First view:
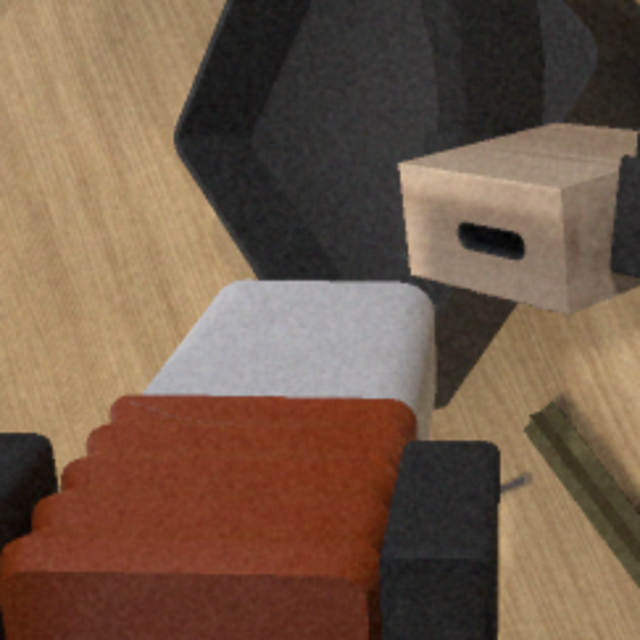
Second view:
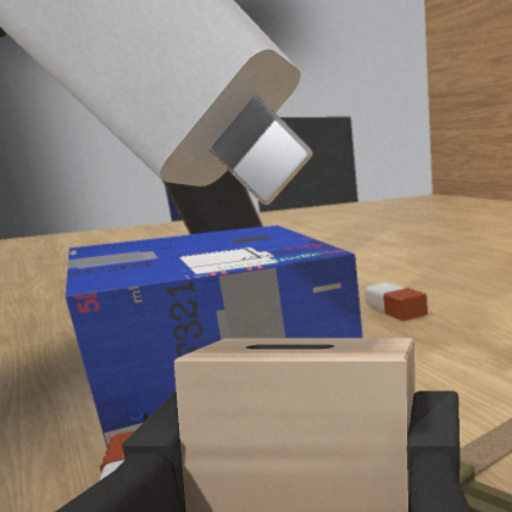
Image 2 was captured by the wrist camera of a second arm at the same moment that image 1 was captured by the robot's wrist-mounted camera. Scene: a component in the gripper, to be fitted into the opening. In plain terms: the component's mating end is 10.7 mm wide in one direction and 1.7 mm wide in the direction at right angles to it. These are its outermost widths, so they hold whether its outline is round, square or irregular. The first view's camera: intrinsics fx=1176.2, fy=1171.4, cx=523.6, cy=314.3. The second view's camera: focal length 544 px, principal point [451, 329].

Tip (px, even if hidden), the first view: [341, 313]
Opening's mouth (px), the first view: [490, 240]
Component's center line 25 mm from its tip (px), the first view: [302, 409]
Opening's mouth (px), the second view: [290, 346]
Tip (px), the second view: [288, 179]
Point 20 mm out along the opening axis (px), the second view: [283, 206]
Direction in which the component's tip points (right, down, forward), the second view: [0.70, 0.71, 0.07]
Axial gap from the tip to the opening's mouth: 24 mm
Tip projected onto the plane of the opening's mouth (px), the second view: [296, 343]
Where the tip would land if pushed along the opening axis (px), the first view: [491, 260]
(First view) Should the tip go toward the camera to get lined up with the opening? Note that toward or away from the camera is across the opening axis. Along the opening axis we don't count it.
Yes
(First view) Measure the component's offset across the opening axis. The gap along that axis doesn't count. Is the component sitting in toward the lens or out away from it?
out
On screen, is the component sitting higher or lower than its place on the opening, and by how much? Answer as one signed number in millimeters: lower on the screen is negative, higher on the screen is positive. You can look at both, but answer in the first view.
-2 mm
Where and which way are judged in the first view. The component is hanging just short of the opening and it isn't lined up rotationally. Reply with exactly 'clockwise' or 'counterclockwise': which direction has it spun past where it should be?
clockwise
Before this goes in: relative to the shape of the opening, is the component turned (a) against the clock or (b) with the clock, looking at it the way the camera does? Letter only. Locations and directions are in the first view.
b
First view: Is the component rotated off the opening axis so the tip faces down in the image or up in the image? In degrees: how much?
17° up
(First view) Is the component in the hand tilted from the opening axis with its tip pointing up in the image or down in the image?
Up
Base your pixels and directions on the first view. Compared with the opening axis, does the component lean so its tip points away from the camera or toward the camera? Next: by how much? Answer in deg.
42° away
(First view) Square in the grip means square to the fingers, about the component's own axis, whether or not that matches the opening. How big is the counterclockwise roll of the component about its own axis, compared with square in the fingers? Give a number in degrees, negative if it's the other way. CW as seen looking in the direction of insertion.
0
